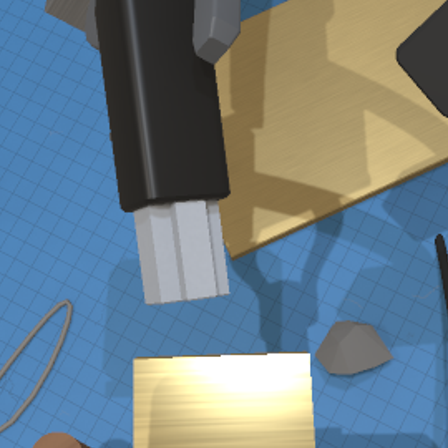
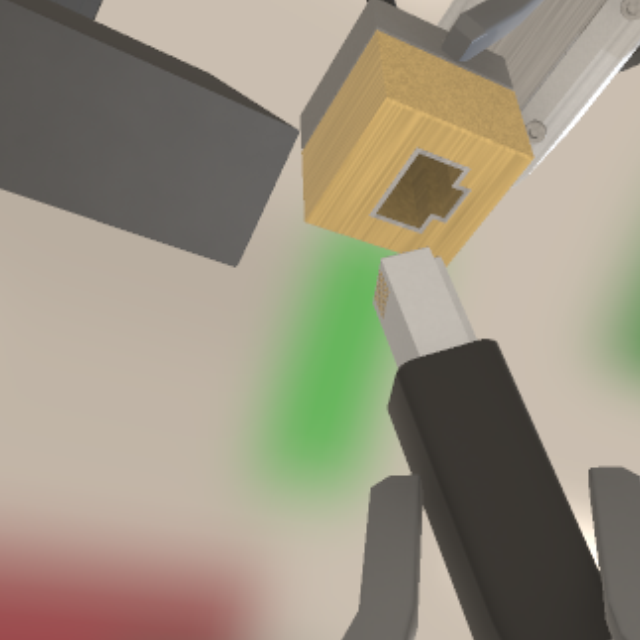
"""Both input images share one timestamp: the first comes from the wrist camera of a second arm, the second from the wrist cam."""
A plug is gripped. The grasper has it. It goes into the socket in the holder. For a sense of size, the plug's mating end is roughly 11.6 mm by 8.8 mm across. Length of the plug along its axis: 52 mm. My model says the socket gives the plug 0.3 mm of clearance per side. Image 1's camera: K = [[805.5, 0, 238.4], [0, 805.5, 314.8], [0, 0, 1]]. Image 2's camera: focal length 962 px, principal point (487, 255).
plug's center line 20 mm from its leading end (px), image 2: (453, 407)
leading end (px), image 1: (187, 300)

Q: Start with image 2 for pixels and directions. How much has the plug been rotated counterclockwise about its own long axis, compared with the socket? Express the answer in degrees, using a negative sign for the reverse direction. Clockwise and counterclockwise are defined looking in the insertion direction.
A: 26

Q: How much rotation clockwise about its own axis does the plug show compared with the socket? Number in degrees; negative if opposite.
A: -26

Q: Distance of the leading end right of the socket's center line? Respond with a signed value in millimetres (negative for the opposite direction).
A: -4
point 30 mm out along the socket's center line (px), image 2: (447, 360)
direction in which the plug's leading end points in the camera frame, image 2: [-0.38, -0.82, 0.43]
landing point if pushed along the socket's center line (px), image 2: (391, 212)
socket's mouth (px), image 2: (419, 192)
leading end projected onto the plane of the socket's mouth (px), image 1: (189, 375)
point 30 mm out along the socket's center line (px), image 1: (215, 190)

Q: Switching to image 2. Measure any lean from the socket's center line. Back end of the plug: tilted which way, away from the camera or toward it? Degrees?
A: Away from the camera, 16°

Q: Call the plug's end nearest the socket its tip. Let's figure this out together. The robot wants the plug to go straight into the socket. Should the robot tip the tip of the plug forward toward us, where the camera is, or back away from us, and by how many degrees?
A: Back away from us, 16 degrees.
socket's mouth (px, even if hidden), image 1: (222, 372)

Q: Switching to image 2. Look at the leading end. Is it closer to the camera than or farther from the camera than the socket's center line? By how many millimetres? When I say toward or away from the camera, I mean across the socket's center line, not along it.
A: 3 mm farther

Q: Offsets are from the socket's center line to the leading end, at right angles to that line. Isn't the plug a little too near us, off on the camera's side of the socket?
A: No
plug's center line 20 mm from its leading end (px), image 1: (171, 172)

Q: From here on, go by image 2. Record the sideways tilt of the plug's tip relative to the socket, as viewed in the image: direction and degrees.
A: Left, 13°

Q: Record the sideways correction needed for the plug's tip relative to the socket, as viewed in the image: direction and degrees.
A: Right, 13°
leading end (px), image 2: (399, 274)

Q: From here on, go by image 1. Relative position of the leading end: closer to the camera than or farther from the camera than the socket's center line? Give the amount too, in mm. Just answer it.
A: 2 mm farther

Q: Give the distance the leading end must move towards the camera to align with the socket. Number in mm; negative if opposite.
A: 2
